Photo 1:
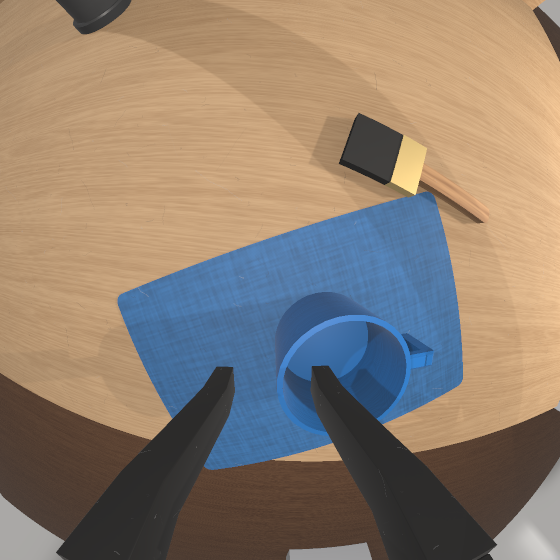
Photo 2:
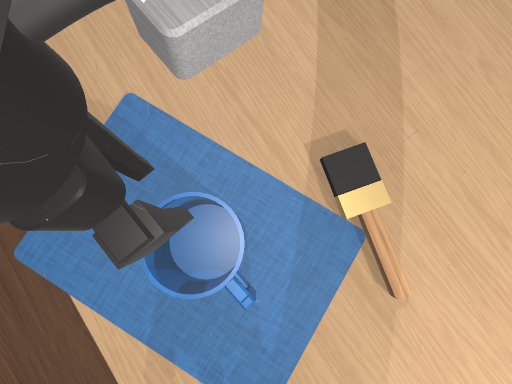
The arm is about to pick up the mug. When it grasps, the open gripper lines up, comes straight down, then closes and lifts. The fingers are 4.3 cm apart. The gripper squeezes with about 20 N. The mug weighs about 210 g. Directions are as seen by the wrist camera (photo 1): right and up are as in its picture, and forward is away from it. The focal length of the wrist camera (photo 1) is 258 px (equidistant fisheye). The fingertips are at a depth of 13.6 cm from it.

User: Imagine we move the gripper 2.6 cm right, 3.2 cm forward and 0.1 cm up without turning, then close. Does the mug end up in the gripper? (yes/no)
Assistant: no

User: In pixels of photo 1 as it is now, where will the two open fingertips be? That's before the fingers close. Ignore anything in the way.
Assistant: (280, 361) and (342, 359)

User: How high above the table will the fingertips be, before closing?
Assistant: 5.1 cm
